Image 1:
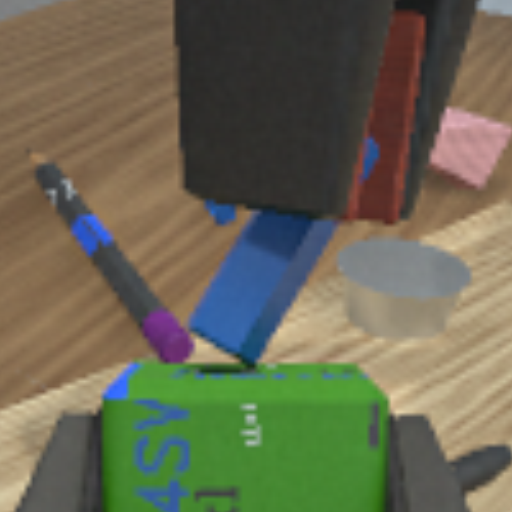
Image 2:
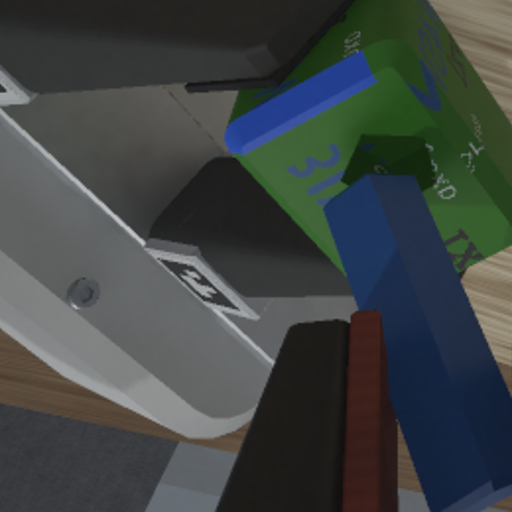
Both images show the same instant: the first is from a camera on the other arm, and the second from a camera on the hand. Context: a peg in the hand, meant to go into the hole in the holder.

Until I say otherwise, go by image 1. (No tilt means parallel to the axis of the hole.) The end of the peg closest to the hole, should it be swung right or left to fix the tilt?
It should be swung right.
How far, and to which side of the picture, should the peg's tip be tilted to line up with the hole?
30° to the right
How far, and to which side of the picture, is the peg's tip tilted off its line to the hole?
30° to the left
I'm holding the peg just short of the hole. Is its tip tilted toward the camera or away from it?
Toward the camera.
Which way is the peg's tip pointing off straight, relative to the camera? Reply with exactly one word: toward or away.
toward
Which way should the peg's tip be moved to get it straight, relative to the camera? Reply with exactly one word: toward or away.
away
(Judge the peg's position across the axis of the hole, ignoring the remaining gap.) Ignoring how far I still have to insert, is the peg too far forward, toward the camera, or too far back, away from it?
It's too far forward.
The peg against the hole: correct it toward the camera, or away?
away
